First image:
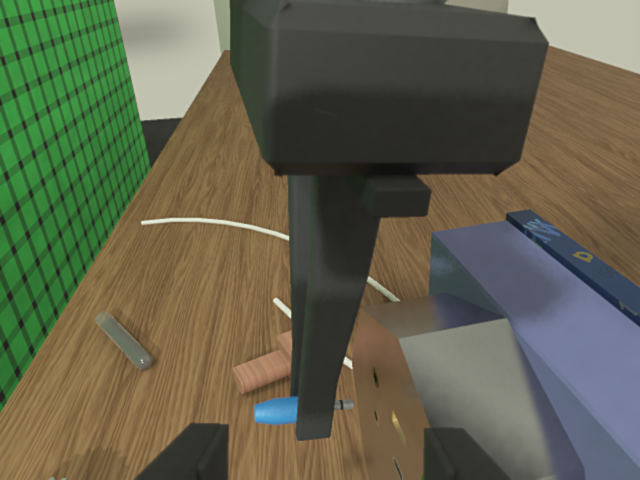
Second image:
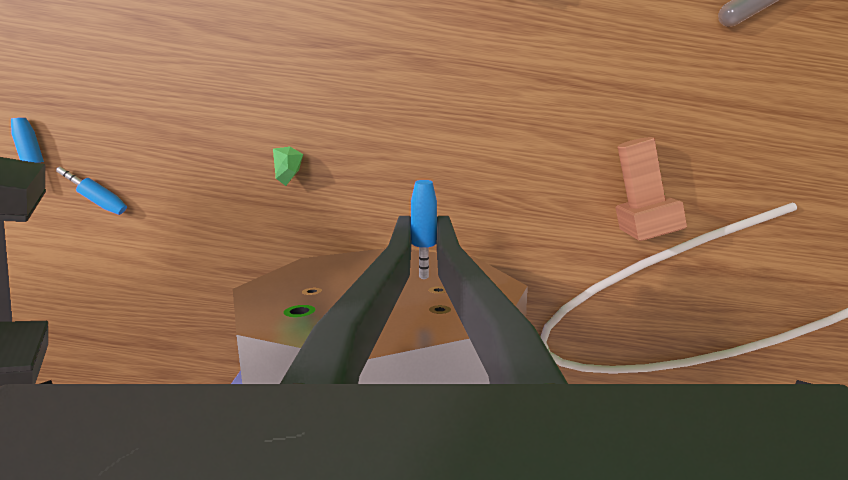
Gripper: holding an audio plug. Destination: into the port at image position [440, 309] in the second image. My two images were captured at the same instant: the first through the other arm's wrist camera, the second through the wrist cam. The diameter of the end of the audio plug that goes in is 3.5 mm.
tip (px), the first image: [353, 403]
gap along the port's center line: 10.6 mm
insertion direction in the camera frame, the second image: [0.01, 0.97, 0.25]
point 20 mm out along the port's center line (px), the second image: [439, 256]
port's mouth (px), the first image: [375, 377]
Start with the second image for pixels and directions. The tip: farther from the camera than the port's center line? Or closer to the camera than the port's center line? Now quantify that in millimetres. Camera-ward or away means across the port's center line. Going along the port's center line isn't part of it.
farther, 4.9 mm
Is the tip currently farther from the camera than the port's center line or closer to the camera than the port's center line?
farther
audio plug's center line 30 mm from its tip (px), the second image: [424, 199]
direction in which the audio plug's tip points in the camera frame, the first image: [0.98, -0.03, 0.21]
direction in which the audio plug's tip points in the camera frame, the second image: [0.00, 0.93, 0.38]
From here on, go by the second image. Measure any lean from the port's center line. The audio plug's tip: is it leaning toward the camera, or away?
away
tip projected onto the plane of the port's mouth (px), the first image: [380, 398]
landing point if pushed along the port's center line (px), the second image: [424, 304]
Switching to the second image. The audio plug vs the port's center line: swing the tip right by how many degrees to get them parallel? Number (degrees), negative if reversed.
+1
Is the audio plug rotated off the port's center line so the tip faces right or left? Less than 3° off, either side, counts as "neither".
neither
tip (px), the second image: [424, 277]
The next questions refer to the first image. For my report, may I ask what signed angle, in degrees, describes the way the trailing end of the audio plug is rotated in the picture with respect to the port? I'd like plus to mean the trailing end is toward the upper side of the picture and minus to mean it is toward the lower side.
+6°
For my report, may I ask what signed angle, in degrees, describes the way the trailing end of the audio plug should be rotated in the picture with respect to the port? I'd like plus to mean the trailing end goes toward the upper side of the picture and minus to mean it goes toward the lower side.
-6°
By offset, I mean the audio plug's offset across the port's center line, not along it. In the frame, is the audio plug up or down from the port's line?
It's down from the line in the frame.
